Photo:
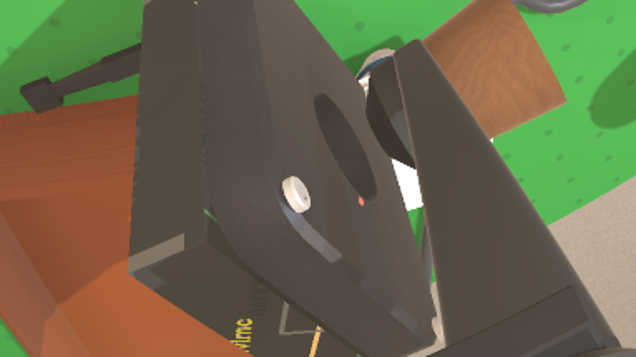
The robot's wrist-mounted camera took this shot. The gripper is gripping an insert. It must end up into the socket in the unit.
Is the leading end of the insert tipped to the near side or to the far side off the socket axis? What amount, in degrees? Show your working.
If it were straight, the insert would be seen about 79° from end-on
It's seen about 80° from end-on
Its rear end leans 80 - 79 = 1° to the far side, so its leading end points to the near side
=> 1° to the near side

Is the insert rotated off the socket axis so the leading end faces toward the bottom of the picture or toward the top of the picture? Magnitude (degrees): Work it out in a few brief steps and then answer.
Leading end at (379, 133)
30 mm back along its center line: (485, 70)
If it were straight, that would be at (486, 72)
The difference has a component of 1.3 px toward the top of the picture
At about 4.13 px/mm, that's 1.3 / 4.13 = 0.3 mm
Its rear end leans asin(0.3 / 30) = 1° that way, so its leading end points toward the bottom of the picture
=> 1° down

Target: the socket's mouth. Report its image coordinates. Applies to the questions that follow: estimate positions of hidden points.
(346, 146)

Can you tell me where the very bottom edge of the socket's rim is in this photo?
(374, 200)

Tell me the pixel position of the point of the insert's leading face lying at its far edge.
(383, 131)

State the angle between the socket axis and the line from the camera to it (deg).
76

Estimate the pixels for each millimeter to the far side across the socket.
1.0

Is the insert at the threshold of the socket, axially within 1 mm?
no

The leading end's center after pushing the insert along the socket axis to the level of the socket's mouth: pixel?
(347, 151)

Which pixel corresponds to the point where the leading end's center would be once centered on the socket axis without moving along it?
(378, 128)
